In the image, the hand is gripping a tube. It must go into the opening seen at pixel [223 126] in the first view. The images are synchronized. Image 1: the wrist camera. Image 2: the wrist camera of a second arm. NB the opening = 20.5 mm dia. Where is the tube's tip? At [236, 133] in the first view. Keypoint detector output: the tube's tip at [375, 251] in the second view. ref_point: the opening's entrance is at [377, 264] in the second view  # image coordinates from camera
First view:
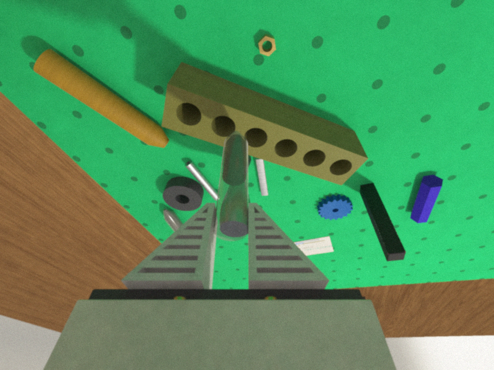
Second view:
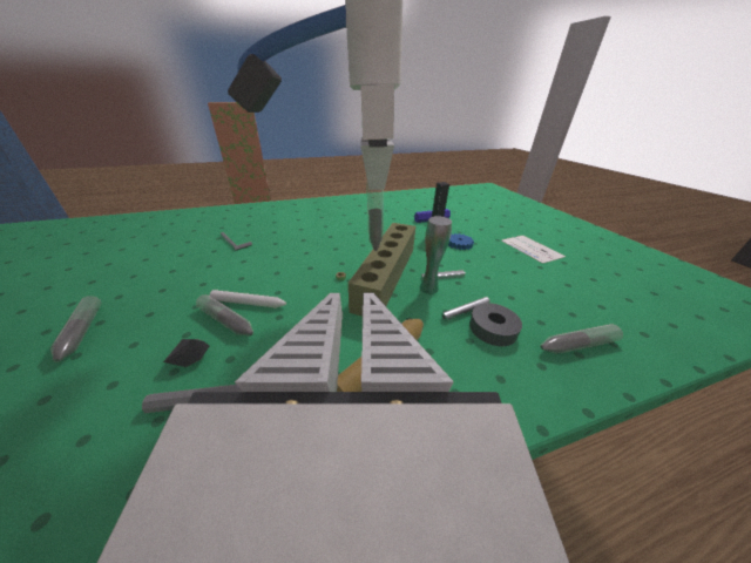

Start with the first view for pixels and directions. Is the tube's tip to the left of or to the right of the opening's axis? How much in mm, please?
right, 11.5 mm
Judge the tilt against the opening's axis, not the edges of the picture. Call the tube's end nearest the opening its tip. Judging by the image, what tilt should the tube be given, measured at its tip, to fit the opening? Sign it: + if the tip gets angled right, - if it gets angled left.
2°
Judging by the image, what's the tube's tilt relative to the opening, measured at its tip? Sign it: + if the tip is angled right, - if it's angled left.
-2°
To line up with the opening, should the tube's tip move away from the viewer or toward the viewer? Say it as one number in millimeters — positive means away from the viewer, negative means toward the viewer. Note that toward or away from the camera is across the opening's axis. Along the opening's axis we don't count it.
4.5
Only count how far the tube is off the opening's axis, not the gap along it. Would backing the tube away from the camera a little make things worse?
No
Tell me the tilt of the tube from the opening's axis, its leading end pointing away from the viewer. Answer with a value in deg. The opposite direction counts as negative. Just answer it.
3
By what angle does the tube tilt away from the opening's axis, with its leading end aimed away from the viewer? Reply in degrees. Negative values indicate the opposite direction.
3
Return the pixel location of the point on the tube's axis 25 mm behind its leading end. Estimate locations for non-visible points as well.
[235, 151]
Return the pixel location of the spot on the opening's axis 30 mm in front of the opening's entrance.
[219, 148]
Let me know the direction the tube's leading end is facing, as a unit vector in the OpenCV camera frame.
[0.00, -0.69, 0.72]
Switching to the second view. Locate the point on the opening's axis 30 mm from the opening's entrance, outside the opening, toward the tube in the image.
[378, 243]
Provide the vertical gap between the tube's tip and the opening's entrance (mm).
12.6 mm
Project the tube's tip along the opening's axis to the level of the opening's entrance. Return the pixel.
[375, 259]
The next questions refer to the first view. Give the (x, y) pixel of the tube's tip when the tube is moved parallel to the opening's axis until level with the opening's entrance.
[237, 124]
